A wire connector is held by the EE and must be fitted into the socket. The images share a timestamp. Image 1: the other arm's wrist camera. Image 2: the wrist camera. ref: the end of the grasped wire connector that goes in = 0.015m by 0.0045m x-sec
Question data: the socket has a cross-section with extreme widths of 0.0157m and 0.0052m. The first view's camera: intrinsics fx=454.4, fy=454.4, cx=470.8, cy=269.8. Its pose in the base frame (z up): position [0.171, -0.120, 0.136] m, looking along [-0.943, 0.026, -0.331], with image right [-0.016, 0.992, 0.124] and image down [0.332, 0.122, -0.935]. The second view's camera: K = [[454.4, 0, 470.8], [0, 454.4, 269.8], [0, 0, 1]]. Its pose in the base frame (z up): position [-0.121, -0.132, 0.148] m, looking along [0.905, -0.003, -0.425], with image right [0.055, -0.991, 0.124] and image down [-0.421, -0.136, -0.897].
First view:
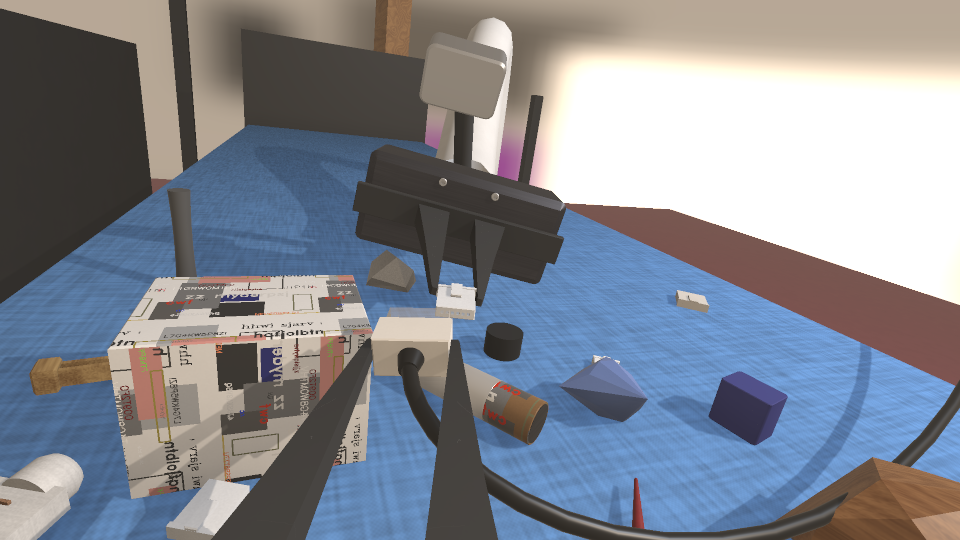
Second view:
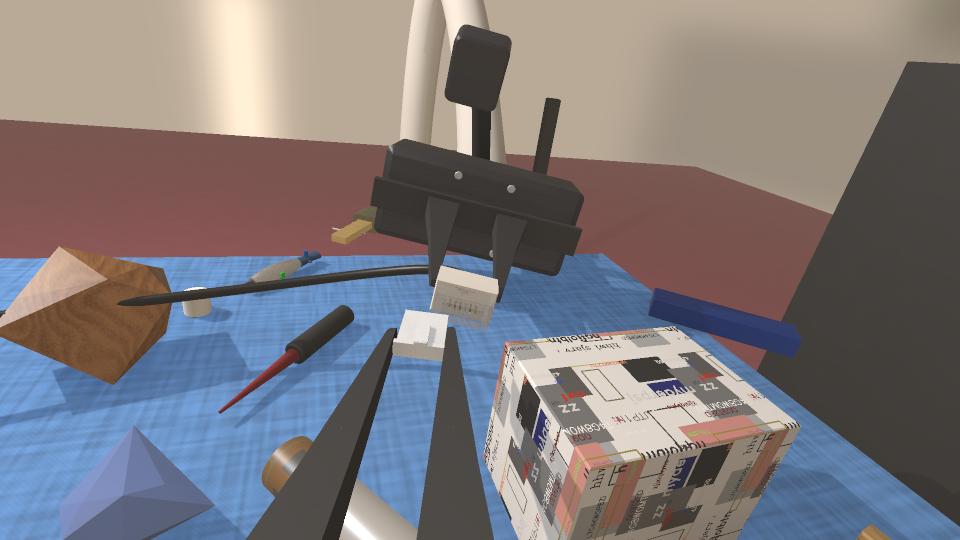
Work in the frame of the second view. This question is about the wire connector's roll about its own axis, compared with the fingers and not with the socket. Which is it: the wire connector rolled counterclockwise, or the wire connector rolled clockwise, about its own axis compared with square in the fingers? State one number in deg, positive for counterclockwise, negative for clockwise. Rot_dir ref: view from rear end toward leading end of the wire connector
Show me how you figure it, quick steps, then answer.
Across its leading end, its midline runs from x=405, y=314 to x=447, y=320
Square in the fingers, that would run from x=405, y=317 to x=447, y=317
So it's rolled about 9° clockwise
Final answer: -9
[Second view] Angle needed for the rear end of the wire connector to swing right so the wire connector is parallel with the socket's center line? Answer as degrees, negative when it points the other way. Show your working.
Leading end at x=426, y=317
20 mm back along its center line: x=419, y=349
If it were straight, that would be at x=417, y=347
The difference has a component of 2.3 px right
At about 3.22 px/mm, that's 2.3 / 3.22 = 0.7 mm
Its rear end leans asin(0.7 / 20) = 2° that way, so its leading end points left
Final answer: -2
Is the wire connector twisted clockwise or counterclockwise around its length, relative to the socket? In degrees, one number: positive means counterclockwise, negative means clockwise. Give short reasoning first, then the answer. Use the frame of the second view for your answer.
Across its leading end, its midline runs from x=405, y=314 to x=447, y=320
Matched to the socket, that would run from x=405, y=312 to x=447, y=322
So it's rolled about 6° counterclockwise
Final answer: 6
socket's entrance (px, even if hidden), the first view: x=420, y=321
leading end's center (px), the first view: x=455, y=313
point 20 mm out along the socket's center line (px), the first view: x=426, y=296
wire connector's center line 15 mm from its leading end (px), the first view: x=455, y=297
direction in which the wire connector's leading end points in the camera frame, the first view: [0.01, 0.35, -0.94]
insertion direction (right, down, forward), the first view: [-0.02, 0.39, -0.92]
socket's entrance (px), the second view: x=461, y=312
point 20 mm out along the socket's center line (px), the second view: x=457, y=340
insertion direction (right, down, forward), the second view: [0.05, -0.37, 0.93]
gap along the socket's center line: 8.1 mm
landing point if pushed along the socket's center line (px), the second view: x=429, y=307
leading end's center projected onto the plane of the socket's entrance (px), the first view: x=453, y=323
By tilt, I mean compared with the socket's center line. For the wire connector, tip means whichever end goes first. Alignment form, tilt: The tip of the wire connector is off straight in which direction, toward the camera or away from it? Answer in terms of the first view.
The tip is off straight by 3° toward the camera.
